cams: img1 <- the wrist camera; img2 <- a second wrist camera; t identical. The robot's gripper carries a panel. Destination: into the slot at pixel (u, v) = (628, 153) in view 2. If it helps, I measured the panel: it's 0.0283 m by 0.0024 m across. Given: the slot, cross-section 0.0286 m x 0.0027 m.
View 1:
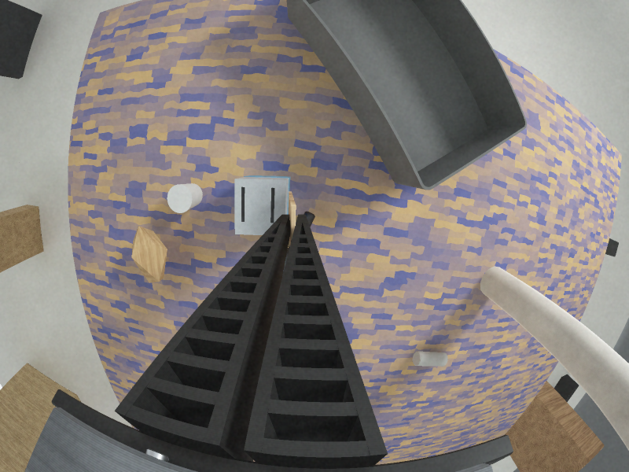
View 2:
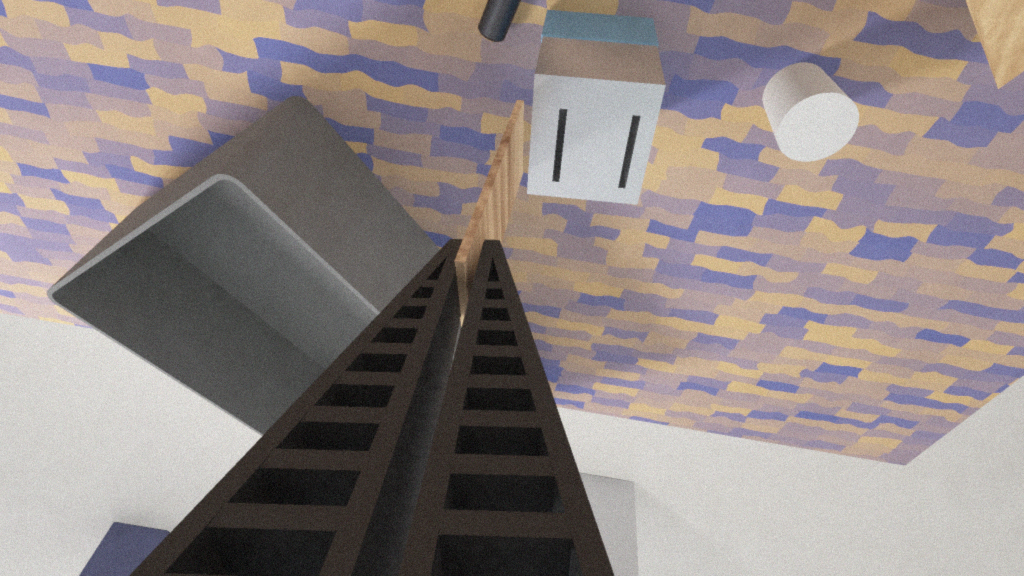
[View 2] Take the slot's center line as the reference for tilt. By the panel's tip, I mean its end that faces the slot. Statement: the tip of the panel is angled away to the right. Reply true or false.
true
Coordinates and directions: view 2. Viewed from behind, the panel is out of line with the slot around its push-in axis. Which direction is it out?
Counterclockwise
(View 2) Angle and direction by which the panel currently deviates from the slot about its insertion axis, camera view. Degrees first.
2° counterclockwise
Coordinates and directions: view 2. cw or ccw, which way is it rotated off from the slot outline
ccw
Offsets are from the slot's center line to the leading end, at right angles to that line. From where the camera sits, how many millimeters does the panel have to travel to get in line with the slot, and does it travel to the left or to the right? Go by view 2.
38.4 mm, to the right
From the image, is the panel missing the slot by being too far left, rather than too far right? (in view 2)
Yes
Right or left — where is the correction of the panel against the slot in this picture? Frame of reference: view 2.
Right
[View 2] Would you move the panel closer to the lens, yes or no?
No
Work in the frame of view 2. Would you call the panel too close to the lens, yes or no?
Yes
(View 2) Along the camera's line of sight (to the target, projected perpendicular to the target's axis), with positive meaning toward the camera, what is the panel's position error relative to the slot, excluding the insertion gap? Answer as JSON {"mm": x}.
{"mm": 4.3}
